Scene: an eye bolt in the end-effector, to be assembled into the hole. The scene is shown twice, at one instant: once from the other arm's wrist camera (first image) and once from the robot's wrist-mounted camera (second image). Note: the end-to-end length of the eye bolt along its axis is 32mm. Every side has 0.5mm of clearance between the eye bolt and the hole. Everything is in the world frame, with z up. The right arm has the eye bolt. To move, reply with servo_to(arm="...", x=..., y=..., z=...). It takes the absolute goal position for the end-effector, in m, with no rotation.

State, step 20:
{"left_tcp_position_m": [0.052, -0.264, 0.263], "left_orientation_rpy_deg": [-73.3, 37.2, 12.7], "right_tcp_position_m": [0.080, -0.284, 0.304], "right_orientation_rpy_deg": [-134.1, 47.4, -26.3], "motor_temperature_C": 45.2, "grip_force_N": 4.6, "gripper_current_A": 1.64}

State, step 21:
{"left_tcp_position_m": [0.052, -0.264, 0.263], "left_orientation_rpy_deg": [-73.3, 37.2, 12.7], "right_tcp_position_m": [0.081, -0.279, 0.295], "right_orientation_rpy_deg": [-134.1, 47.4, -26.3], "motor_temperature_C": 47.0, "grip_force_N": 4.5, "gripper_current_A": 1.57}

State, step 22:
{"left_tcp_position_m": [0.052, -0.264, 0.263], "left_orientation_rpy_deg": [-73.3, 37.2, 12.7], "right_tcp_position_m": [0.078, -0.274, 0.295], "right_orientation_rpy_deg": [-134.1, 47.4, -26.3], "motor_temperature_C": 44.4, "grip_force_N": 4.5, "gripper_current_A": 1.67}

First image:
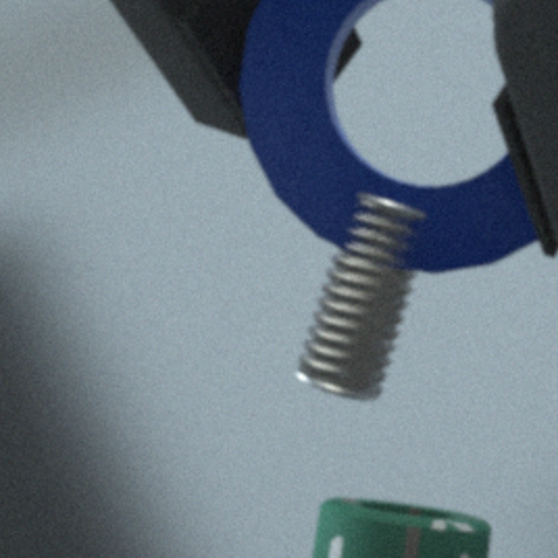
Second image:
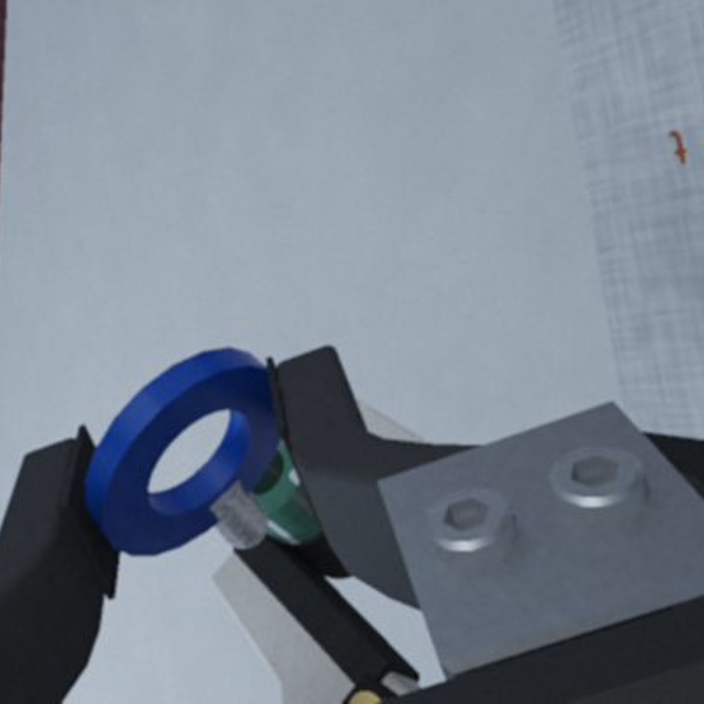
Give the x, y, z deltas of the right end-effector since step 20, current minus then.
[-0.002, 0.010, -0.009]

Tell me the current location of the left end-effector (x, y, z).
[0.052, -0.264, 0.263]

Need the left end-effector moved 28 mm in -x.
servo_to(arm="left", x=0.024, y=-0.264, z=0.263)
